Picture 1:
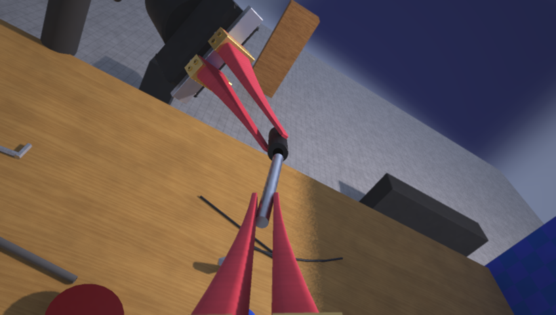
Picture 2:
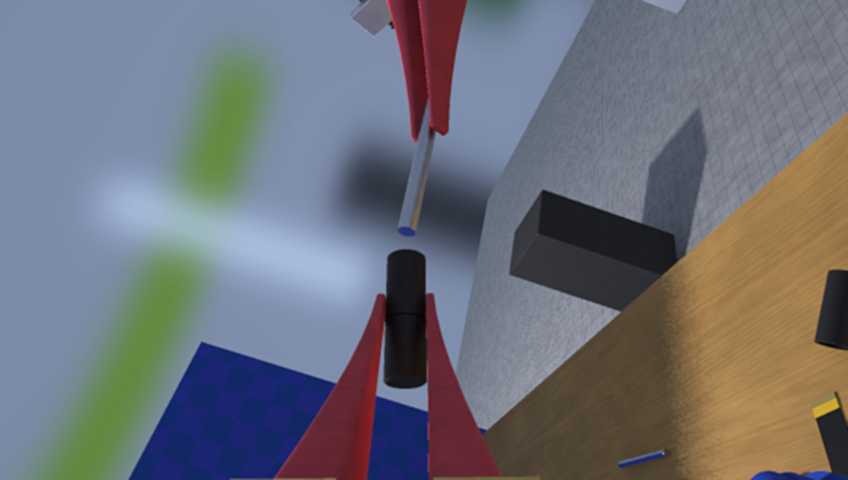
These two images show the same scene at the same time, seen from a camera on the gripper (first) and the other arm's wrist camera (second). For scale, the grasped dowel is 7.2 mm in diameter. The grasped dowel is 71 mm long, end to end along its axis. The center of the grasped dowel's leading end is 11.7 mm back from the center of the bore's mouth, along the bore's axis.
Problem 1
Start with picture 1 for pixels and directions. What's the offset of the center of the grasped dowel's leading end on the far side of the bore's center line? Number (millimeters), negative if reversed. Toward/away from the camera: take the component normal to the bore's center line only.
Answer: 0.0
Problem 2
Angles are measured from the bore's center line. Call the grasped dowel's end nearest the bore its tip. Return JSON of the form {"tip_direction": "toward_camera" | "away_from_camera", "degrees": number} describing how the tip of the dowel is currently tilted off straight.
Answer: {"tip_direction": "toward_camera", "degrees": 6.8}
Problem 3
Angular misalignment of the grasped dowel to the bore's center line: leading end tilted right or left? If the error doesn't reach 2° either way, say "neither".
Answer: Right
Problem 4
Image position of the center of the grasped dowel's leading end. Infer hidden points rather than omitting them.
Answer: [278, 158]
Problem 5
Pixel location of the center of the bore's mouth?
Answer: [277, 153]
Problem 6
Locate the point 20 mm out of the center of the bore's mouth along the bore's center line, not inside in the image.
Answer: [278, 162]
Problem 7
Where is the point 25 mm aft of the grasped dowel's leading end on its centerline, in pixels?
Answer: [273, 176]
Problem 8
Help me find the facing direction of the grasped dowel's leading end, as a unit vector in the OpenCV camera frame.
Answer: [0.12, -0.43, 0.89]
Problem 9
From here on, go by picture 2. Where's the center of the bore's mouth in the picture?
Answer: [406, 258]
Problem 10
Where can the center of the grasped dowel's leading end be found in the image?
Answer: [406, 231]
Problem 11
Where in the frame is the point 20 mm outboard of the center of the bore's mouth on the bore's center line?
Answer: [406, 213]
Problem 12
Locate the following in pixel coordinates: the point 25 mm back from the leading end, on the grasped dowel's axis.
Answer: [417, 180]
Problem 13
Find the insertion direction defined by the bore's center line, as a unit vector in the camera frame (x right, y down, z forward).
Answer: [0.01, 0.86, -0.51]
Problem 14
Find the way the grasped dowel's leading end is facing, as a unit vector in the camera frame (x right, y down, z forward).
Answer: [-0.16, 0.85, -0.50]
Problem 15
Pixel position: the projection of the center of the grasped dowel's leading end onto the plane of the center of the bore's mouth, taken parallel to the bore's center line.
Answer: [406, 258]
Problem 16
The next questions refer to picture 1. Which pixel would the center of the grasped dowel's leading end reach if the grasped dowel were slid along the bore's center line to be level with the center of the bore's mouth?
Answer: [277, 153]
